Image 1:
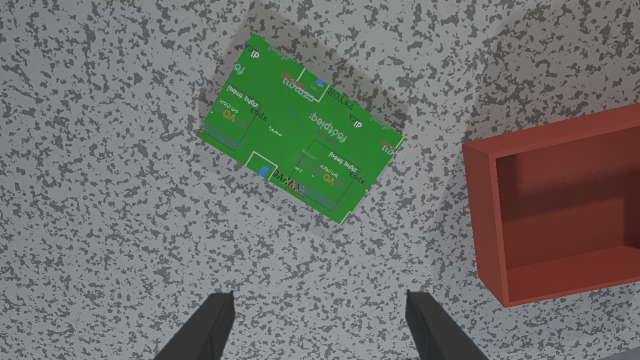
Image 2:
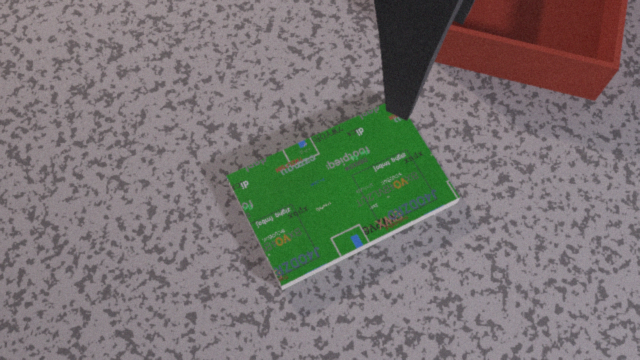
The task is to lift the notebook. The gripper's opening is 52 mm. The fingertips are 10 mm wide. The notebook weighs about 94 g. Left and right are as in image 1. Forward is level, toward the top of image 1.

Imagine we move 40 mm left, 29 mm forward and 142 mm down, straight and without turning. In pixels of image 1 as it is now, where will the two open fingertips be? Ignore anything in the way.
(226, 139) and (300, 139)

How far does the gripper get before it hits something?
All the way

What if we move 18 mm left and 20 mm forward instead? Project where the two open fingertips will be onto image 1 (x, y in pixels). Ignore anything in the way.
(165, 245) and (346, 244)

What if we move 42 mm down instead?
(259, 241) and (380, 241)

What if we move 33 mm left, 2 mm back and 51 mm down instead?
(189, 235) and (303, 235)
